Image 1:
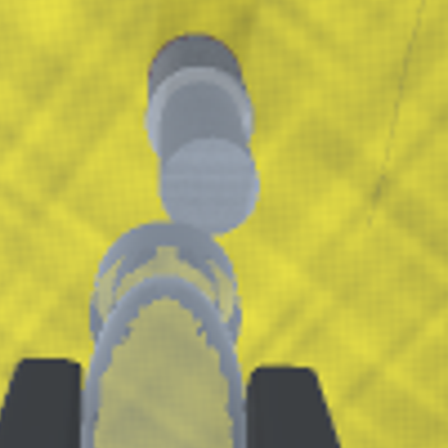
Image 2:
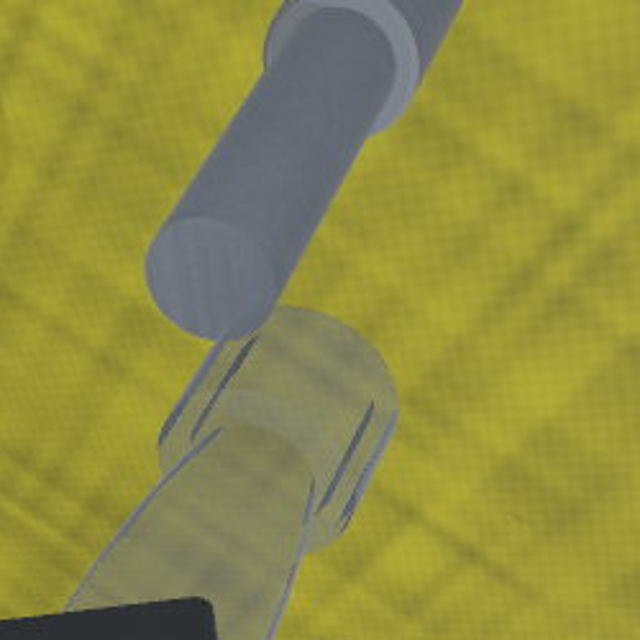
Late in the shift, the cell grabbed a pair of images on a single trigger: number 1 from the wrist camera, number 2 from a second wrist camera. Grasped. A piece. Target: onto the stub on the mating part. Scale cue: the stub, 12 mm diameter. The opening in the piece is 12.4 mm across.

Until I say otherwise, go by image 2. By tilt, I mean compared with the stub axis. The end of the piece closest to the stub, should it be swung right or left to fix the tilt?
It should be swung left.
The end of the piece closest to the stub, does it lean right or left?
It leans right.
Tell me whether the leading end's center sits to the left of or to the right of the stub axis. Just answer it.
right
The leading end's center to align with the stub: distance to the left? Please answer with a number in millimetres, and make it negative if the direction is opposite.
+11.4
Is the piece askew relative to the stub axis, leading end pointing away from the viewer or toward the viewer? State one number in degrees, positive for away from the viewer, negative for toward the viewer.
-1.5
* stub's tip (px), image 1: (209, 188)
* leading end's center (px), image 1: (165, 289)
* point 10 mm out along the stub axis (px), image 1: (212, 210)
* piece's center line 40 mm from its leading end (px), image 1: (163, 420)
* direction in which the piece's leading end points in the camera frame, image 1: [0.03, -0.41, 0.91]
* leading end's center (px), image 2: (301, 391)
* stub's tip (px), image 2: (209, 281)
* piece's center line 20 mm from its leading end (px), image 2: (214, 547)
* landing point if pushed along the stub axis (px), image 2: (328, 337)
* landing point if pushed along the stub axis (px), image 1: (165, 269)
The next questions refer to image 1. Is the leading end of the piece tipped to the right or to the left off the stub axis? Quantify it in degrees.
right, 0.2°
